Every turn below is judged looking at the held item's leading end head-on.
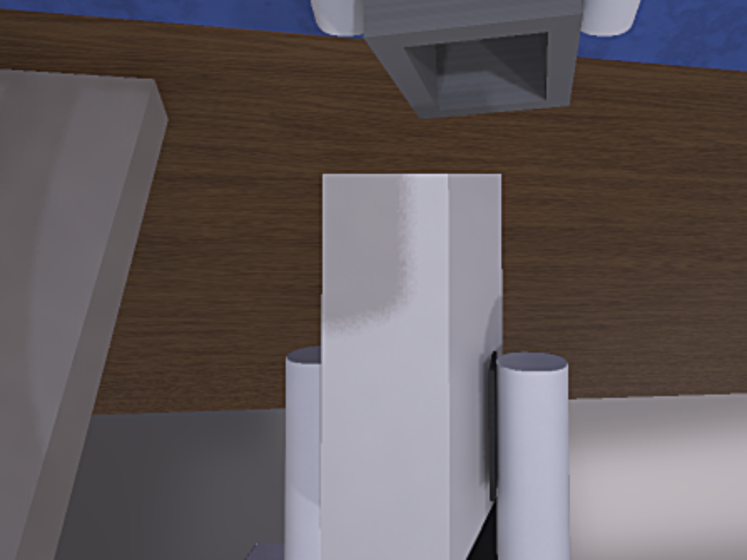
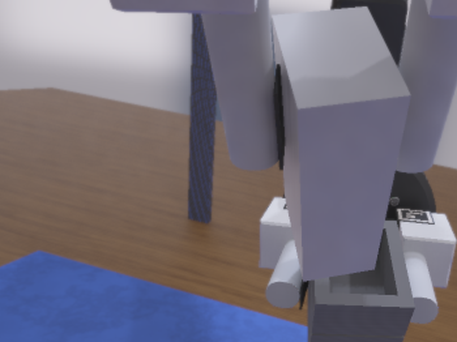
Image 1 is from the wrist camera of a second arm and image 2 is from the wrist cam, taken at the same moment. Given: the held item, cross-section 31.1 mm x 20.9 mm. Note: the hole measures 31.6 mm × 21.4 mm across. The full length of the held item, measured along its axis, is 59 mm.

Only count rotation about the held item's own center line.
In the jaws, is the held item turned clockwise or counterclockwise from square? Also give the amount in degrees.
12° clockwise
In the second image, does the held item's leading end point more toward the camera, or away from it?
away
